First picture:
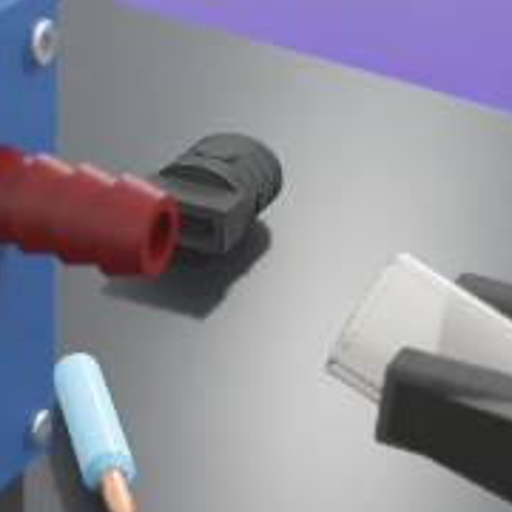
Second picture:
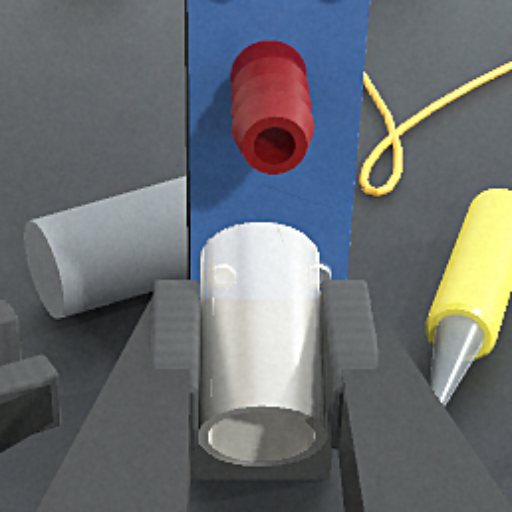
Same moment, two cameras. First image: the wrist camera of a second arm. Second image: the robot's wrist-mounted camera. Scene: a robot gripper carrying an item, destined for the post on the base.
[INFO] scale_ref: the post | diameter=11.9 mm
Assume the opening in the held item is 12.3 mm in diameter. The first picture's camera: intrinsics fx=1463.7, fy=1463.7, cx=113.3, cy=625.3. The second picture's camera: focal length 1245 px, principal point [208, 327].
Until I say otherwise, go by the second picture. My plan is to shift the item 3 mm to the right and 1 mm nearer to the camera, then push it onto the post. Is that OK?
No. Swing the item's back end 2° to the right and 20° nearer to the camera, pivoting on its leading end. Then make that move, and guide it straight on.
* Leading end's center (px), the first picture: [362, 311]
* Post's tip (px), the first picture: [160, 236]
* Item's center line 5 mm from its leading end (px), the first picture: [401, 336]
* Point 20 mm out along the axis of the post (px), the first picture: [321, 277]
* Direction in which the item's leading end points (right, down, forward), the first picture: [-0.81, -0.57, 0.12]
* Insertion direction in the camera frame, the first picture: [-0.88, -0.32, 0.34]
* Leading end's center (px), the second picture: [259, 256]
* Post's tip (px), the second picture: [274, 146]
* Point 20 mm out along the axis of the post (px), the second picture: [281, 222]
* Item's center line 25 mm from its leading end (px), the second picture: [261, 432]
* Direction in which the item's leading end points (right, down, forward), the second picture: [0.01, -0.84, 0.54]
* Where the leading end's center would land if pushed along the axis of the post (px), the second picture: [253, 153]
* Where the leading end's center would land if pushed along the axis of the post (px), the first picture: [148, 255]
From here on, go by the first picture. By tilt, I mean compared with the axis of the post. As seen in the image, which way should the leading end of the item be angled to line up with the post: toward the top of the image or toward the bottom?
bottom
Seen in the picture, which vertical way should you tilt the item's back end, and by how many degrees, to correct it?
Up, 18°
